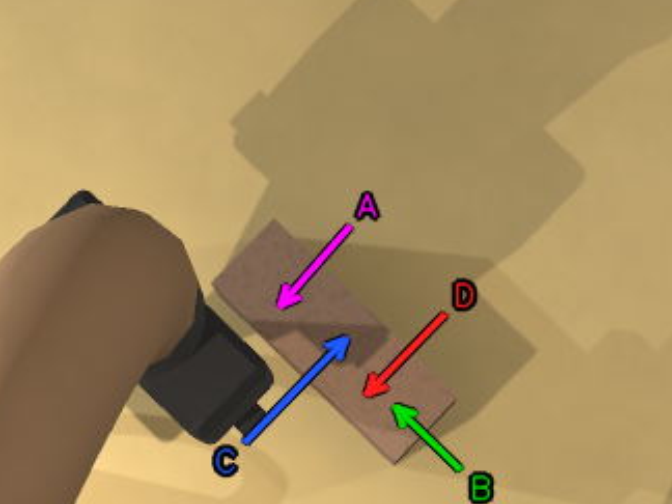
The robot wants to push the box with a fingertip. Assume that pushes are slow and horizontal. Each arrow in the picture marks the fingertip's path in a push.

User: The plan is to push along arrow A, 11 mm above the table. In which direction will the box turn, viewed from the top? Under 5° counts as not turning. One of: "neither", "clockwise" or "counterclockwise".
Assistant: counterclockwise
